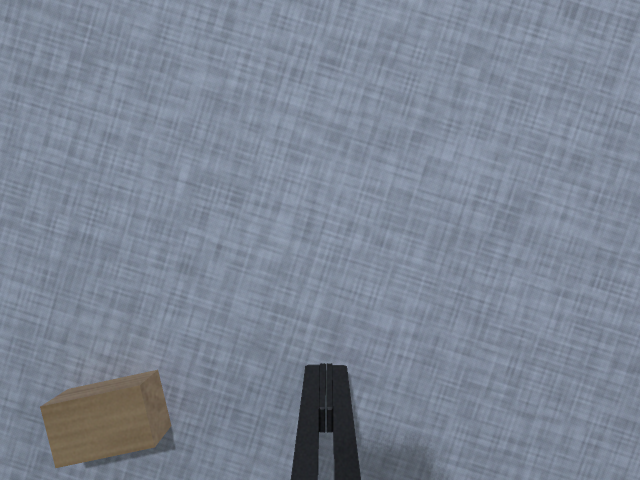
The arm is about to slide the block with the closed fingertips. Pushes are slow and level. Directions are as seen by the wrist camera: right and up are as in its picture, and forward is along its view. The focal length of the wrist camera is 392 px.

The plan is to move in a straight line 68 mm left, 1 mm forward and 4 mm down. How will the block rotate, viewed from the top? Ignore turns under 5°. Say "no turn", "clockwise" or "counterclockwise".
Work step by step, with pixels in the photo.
The push goes from (326, 374) to (127, 385).
In the photo, it goes mostly left.
The center of mass is at (109, 416).
The push's line passes above the center of mass.
Pushing left, above the center of mass, turns it counterclockwise.
Answer: counterclockwise

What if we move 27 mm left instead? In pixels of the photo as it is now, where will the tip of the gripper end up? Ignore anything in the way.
(246, 374)

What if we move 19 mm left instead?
(270, 374)

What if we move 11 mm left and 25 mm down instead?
(294, 448)

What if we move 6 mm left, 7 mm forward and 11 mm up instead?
(310, 336)
